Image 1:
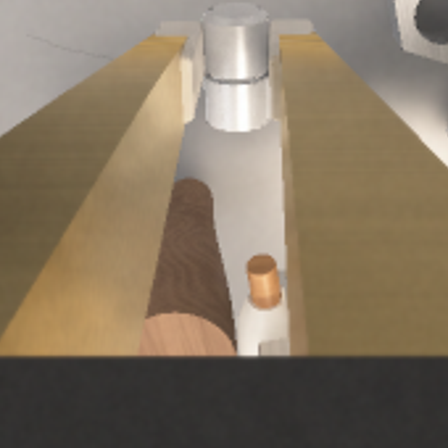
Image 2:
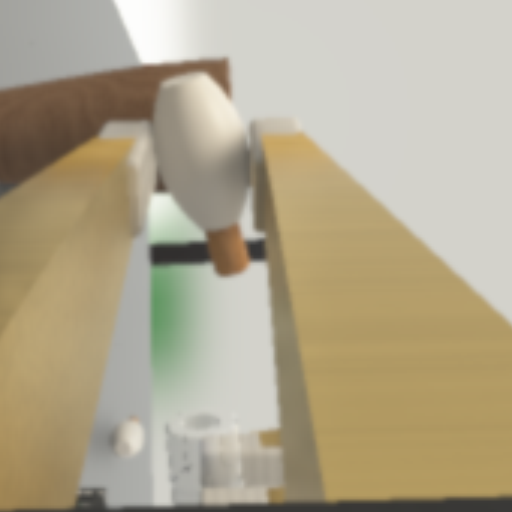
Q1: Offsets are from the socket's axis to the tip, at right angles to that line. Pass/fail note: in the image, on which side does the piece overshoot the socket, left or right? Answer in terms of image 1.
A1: Right

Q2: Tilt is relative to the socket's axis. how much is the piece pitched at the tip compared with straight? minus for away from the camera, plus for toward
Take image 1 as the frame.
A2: +9°

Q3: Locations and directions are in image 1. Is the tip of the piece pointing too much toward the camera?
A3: Yes

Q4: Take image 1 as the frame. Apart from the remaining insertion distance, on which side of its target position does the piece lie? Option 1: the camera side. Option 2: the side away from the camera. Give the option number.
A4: 1

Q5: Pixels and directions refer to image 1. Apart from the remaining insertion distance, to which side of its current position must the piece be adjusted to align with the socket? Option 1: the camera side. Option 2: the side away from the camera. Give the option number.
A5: 2

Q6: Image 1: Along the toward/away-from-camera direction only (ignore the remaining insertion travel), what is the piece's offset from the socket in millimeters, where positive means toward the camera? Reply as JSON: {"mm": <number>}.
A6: {"mm": 8.4}

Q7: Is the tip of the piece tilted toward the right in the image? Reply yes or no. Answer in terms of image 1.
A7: no
